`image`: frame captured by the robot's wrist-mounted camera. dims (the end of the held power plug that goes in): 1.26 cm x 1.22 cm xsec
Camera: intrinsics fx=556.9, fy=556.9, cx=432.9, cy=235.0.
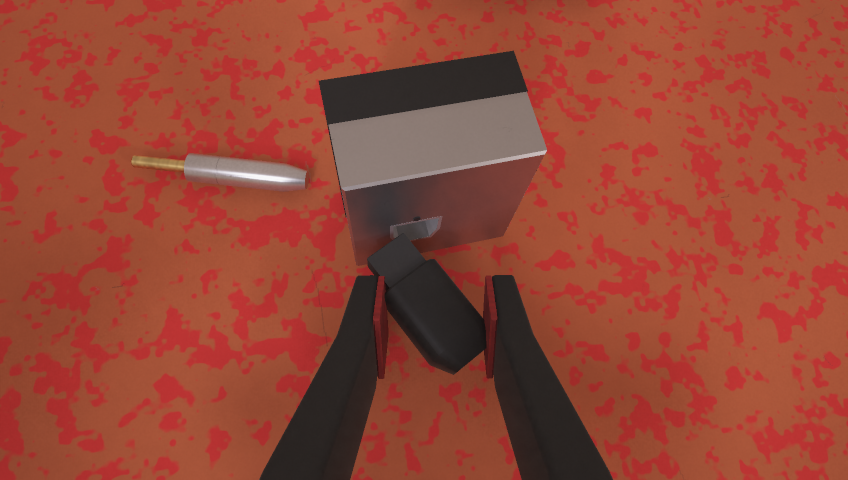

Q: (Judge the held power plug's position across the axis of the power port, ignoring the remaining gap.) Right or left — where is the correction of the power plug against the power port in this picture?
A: Right
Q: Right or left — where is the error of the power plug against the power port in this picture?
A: Left
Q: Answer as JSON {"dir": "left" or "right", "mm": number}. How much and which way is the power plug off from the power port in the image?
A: {"dir": "left", "mm": 9.6}
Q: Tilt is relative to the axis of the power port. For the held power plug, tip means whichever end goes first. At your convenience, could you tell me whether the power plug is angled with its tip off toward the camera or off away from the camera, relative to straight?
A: Toward
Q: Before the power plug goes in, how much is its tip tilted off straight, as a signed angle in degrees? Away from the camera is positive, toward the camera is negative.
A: -4°
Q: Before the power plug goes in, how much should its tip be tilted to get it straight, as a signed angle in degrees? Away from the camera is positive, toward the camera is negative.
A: +4°
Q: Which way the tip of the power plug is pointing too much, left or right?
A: It points too much to the left.
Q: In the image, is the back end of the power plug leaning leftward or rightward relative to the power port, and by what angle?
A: Rightward, 25°
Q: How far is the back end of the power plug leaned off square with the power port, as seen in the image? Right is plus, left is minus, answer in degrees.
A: 25°
